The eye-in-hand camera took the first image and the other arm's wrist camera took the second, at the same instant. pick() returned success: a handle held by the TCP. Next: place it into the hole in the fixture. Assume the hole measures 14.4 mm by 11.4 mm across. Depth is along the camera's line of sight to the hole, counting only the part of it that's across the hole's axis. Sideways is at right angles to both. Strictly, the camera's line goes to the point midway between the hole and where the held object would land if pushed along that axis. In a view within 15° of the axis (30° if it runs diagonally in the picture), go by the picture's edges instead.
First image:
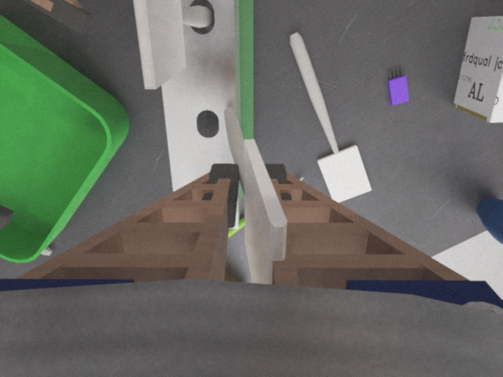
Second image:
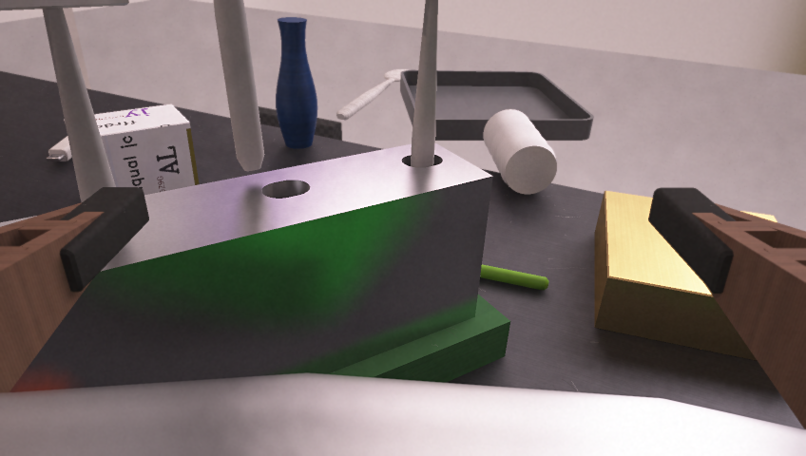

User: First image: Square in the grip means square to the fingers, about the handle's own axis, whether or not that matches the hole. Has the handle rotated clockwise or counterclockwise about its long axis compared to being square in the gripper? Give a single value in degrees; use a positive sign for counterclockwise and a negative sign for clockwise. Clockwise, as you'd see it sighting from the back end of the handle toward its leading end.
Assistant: 0
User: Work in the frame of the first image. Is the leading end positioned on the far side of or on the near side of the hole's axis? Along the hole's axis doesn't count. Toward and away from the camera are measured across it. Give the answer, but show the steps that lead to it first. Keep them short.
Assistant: The first image: leading end at (229, 113), hole at (207, 124)
The second image: leading end at (252, 169), hole at (286, 188)
Let g be the gap along the axis, d the offset away from the first image's camera, and s the offset to the right in the first image
s ≈ 8.1 mm
In the first image it looks -9.0 mm out along the axis: 0.29 g + 0.95 d - 0.07 s = -9.0
In the second image it looks 6.5 mm out along the axis: 0.9 g - 0.01 d + 0.43 s = 6.5
Solving: g = 3.2 mm, d = -9.9 mm
=> near side
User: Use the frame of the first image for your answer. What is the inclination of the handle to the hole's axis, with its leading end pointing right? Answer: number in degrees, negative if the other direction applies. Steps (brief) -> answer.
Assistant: Leading end at (229, 113)
50 mm back along its center line: (237, 146)
If it were straight, that would be at (220, 147)
The difference has a component of 15.9 px right
At about 2.79 px/mm, that's 15.9 / 2.79 = 5.7 mm
Its back end leans asin(5.7 / 50) = 7° that way, so its leading end points left
=> -7
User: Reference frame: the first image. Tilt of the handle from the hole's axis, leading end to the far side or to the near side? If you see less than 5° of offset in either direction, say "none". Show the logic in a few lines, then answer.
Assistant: Leading end at (229, 113)
50 mm back along its center line: (237, 146)
If it were straight, that would be at (220, 147)
The difference has a component of 6.4 px to the near side
At about 2.63 px/mm, that's 6.4 / 2.63 = 2.4 mm
Its back end leans asin(2.4 / 50) = 3° that way, so its leading end points to the far side
=> none
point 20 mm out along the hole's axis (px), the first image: (202, 136)
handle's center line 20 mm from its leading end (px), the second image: (243, 103)
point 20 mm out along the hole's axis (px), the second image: (281, 124)
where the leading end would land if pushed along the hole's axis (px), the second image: (253, 178)
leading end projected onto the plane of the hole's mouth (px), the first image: (229, 112)
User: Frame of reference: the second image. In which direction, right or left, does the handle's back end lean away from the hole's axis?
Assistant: left
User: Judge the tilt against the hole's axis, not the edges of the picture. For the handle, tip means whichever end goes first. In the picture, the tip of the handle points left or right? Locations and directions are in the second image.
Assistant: right
